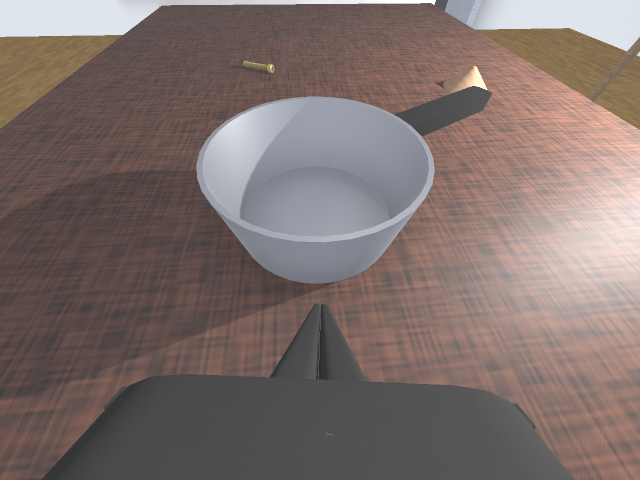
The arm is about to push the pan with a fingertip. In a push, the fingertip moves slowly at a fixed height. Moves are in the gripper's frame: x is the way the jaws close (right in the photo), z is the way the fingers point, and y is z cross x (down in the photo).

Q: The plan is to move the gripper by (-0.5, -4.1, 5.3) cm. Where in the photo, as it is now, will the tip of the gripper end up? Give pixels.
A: (316, 206)

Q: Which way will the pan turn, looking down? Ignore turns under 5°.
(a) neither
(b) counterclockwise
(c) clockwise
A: a

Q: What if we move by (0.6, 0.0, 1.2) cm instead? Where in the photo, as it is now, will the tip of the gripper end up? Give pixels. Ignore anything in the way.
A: (334, 304)

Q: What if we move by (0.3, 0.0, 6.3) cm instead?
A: (327, 263)

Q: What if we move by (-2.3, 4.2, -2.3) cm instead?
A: (256, 444)

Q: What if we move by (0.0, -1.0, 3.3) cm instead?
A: (322, 266)
